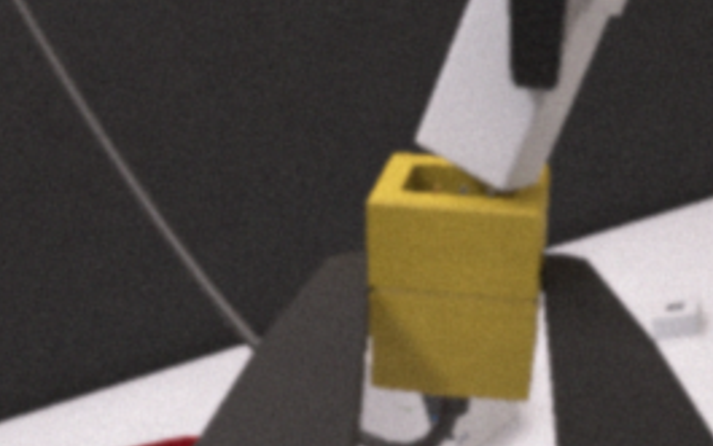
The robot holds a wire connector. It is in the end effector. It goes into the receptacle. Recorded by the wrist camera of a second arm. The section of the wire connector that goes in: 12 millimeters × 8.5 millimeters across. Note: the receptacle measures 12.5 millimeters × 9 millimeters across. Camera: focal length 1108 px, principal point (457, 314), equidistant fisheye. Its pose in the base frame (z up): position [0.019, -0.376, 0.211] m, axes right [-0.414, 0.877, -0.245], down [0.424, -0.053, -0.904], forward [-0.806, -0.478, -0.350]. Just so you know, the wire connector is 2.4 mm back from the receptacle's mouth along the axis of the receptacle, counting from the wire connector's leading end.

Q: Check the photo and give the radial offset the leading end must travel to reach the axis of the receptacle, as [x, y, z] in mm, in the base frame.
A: [-0.2, -1.6, 0.5]

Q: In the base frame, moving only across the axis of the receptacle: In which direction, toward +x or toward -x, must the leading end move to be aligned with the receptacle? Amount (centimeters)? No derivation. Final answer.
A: -x, 0.02 cm

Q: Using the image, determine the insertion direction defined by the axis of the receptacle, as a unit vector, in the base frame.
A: [0.00, -0.29, -0.96]

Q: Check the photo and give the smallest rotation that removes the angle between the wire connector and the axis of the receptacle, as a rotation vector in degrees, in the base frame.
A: [17, 10, -3]

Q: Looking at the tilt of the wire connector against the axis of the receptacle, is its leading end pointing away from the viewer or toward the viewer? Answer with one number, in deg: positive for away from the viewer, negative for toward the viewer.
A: -3

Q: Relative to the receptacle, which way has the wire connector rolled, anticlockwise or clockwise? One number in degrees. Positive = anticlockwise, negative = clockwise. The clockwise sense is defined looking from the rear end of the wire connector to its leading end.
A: -23

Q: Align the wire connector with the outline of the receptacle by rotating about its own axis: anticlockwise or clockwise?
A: anticlockwise

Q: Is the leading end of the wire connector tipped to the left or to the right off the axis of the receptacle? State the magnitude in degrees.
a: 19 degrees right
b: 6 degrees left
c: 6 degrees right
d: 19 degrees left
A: d

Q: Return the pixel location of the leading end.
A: (476, 163)

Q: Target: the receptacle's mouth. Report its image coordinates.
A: (462, 180)

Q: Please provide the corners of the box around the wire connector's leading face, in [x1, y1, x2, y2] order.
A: [412, 136, 538, 193]

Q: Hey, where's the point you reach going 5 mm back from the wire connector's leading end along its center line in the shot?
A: (493, 122)

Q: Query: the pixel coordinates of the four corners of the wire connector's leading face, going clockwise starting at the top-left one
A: (412, 142), (450, 136), (538, 184), (504, 193)

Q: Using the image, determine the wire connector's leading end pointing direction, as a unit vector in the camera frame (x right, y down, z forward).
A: [-0.35, 0.84, 0.41]

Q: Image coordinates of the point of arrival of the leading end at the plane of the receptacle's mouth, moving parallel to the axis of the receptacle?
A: (475, 183)

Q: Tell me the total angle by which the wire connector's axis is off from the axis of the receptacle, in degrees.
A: 20 degrees
